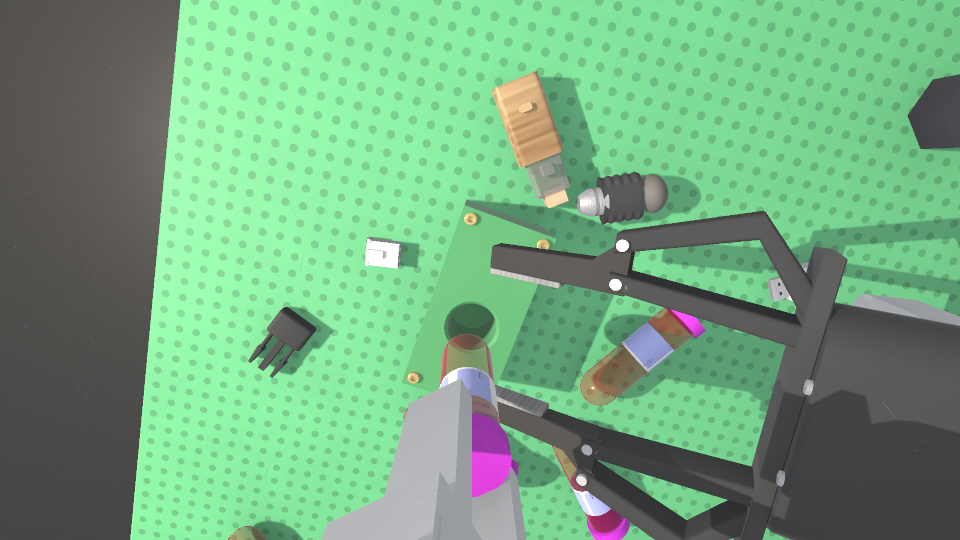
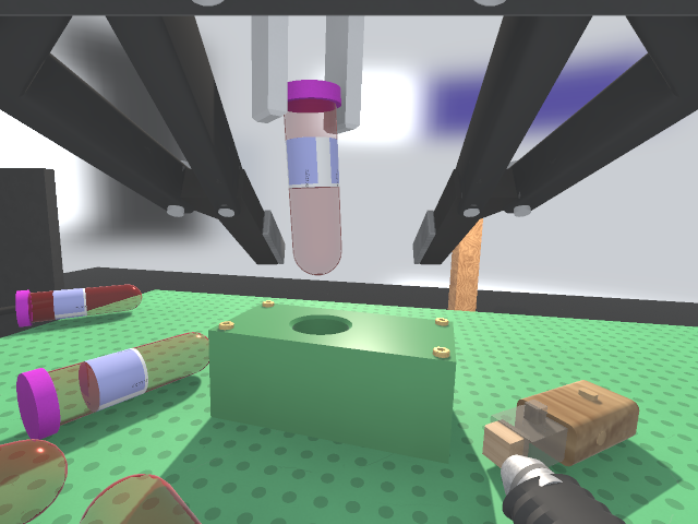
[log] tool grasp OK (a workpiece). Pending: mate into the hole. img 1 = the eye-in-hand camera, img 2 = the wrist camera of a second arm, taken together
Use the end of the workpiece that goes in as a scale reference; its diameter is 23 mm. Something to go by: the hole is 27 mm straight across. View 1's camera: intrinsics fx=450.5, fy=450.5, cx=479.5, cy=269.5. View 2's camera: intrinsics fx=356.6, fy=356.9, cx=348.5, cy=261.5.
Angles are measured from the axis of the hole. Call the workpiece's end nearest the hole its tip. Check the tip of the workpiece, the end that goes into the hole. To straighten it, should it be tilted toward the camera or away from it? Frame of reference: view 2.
Toward the camera
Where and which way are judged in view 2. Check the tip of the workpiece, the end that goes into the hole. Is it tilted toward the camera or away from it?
Away from it
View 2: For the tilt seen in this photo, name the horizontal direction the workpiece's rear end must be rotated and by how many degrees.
Right, 3.9°
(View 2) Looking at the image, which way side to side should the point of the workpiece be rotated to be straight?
Left
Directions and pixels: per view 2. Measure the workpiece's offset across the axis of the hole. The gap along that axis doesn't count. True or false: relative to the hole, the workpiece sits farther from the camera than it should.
True
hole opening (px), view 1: x=471, y=328
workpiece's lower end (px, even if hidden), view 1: x=466, y=347
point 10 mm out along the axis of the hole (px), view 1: x=471, y=334
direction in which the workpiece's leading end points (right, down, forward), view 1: [-0.04, -0.29, 0.96]
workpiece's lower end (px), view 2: x=318, y=274
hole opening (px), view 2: x=320, y=323
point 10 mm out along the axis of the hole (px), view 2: x=321, y=303
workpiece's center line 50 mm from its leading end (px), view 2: x=313, y=165
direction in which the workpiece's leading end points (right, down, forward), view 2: [0.04, 0.98, 0.18]
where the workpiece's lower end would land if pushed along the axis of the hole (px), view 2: x=318, y=322
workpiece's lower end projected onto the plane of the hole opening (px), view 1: x=467, y=330
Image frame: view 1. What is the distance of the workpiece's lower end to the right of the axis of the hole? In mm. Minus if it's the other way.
-2.2
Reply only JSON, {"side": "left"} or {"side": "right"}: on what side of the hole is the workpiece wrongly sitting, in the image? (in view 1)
{"side": "left"}
